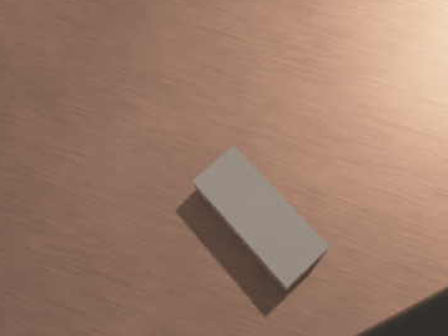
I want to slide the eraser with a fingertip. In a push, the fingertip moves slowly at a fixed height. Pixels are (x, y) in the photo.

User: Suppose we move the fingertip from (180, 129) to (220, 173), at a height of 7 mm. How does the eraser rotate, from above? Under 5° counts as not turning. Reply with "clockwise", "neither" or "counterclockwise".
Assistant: neither
